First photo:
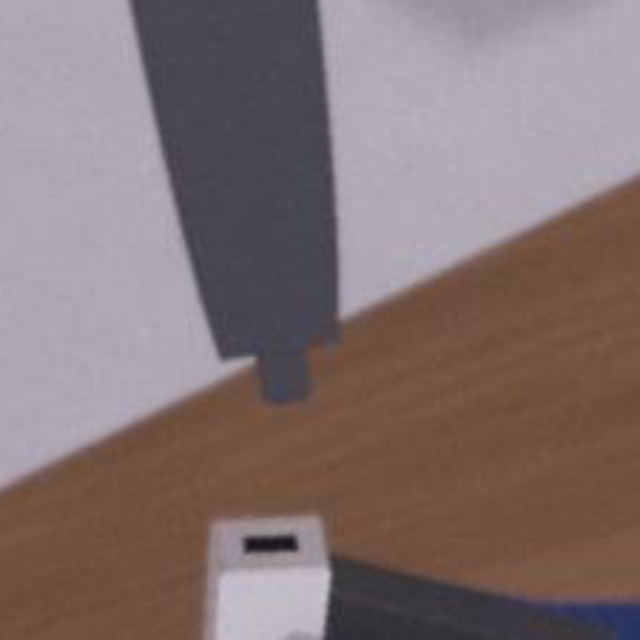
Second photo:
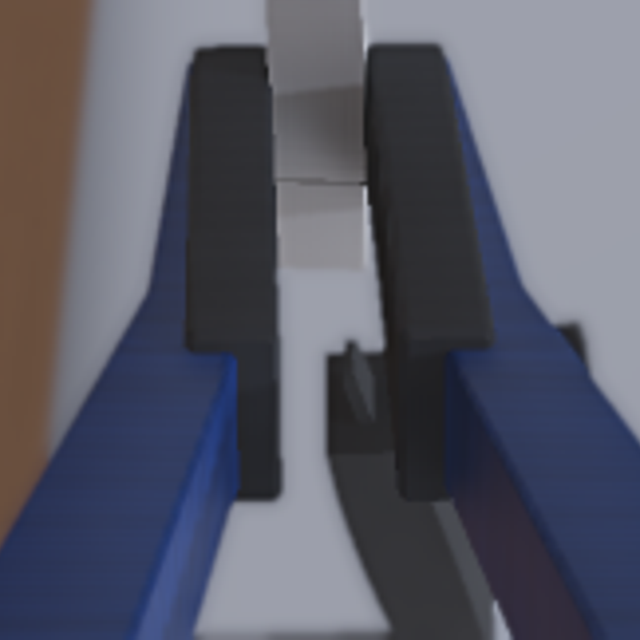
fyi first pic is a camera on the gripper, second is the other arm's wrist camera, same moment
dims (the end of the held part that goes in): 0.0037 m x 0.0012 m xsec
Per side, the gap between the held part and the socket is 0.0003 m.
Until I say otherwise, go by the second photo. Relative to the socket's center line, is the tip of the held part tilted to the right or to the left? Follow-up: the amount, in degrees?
9° left
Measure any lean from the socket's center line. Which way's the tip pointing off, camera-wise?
Toward the camera.
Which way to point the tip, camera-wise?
Away from the camera.
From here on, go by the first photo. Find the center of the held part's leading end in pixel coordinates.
[287, 400]
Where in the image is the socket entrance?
[270, 544]
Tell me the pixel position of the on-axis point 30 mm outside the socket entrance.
[297, 248]
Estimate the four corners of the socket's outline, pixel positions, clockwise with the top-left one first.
[243, 537], [294, 535], [297, 550], [245, 552]
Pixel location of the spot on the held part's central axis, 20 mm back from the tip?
[258, 212]
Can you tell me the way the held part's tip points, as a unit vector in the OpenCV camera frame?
[0.15, 0.52, 0.84]
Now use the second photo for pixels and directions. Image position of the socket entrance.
[324, 221]
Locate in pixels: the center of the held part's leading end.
[347, 354]
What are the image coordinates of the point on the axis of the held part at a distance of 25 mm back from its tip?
[393, 469]
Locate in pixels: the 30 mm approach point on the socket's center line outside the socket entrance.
[331, 443]
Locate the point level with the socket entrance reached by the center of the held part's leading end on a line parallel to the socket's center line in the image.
[344, 222]
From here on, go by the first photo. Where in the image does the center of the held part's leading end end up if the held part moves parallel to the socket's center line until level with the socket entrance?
[273, 557]
